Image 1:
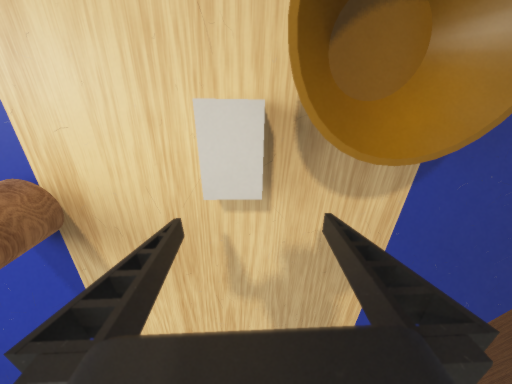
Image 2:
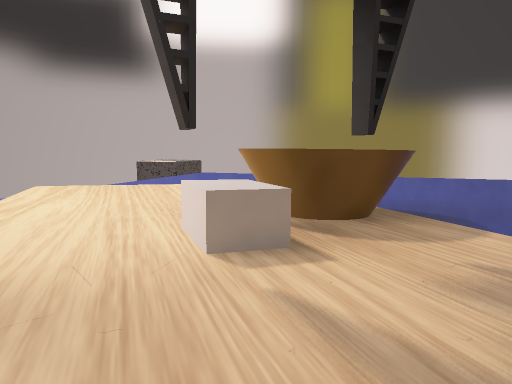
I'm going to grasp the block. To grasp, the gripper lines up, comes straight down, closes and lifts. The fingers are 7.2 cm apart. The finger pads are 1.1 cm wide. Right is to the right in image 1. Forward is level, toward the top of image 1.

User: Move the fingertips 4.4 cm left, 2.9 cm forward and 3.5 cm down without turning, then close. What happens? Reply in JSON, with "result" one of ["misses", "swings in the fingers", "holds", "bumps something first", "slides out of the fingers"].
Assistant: {"result": "bumps something first"}
